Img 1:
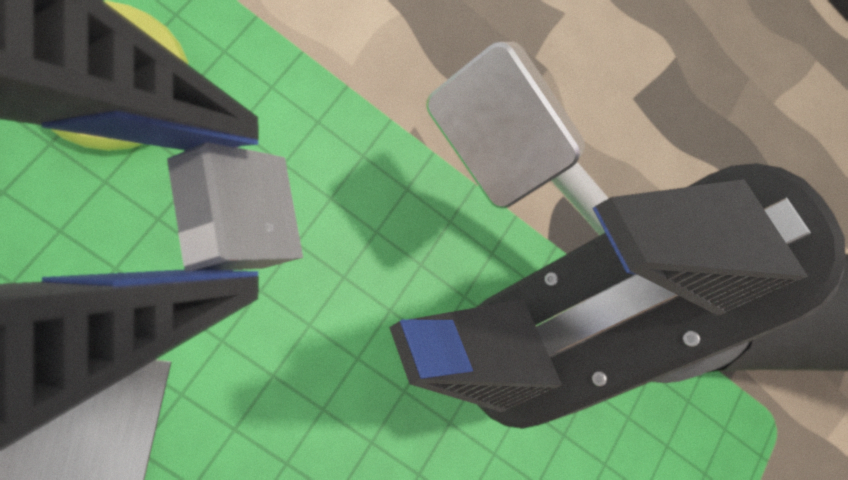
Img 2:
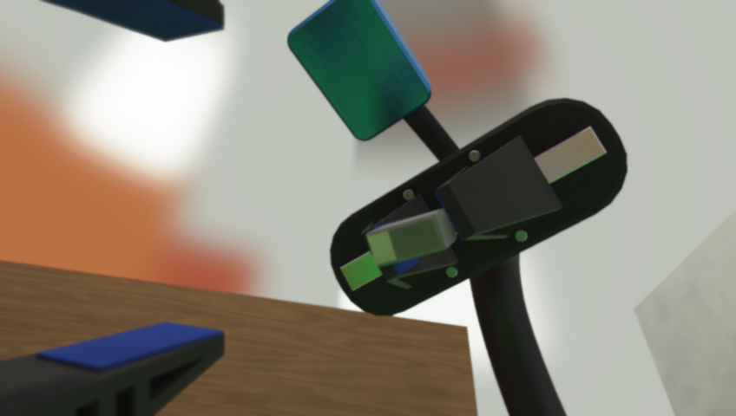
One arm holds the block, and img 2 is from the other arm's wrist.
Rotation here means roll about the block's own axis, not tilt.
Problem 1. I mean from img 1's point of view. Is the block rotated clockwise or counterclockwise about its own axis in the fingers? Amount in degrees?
Counterclockwise, 13°
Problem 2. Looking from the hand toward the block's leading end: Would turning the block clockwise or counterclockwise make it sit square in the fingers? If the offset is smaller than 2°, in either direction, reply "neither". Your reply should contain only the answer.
Clockwise
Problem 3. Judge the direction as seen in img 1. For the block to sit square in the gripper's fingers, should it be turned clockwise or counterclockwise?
Clockwise
